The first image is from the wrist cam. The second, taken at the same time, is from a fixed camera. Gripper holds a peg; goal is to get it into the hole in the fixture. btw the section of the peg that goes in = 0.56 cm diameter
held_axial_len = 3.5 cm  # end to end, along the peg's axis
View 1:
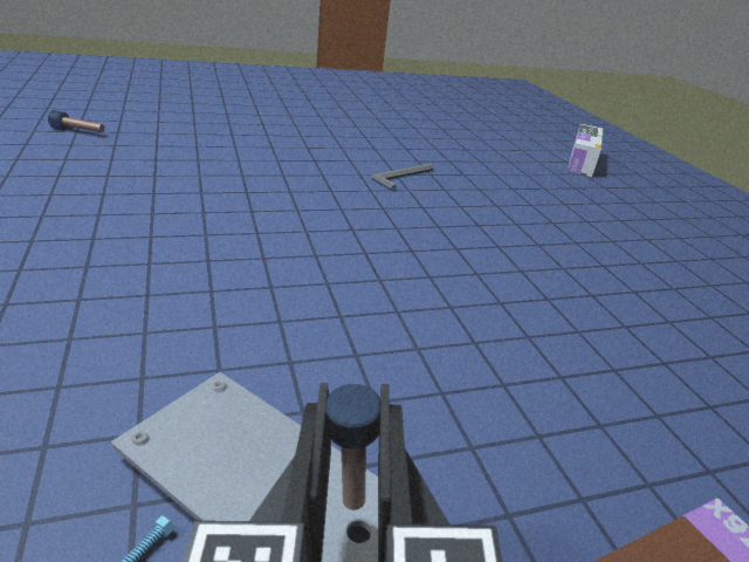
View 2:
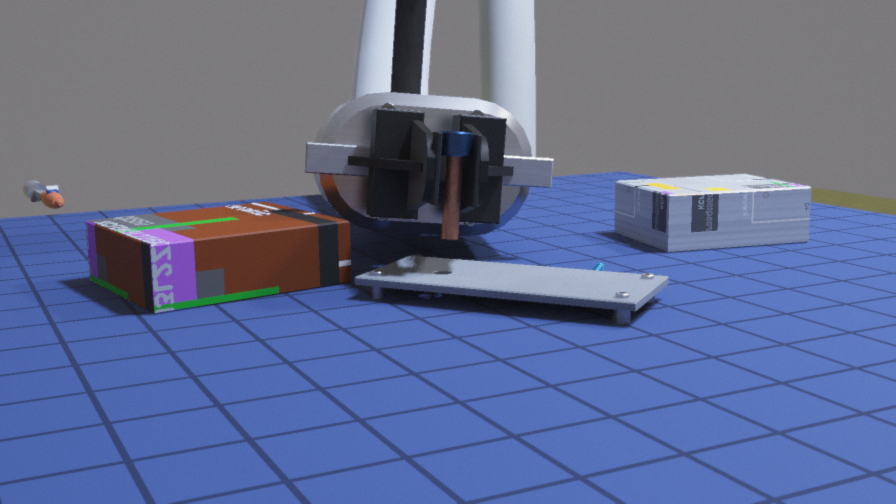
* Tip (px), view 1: [354, 499]
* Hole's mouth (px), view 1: [359, 531]
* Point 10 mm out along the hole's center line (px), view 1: [363, 506]
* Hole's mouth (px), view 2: [442, 272]
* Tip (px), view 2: [449, 238]
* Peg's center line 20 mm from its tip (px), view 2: [453, 178]
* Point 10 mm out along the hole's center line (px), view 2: [441, 243]
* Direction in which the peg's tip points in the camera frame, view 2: [-0.07, 0.99, 0.09]
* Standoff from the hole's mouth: 11.5 mm
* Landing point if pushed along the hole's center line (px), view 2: [449, 272]
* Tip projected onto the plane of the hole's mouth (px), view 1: [349, 527]

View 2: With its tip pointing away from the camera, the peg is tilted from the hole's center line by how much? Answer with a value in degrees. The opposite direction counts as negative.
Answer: -5

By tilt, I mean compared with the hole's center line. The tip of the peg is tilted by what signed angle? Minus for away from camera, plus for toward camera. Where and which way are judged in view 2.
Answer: +5°

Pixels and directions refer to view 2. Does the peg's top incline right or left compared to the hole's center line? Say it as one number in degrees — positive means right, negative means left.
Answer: +5

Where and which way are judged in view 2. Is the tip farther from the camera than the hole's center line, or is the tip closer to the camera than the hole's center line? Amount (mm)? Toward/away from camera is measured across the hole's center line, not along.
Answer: 0.3 mm closer
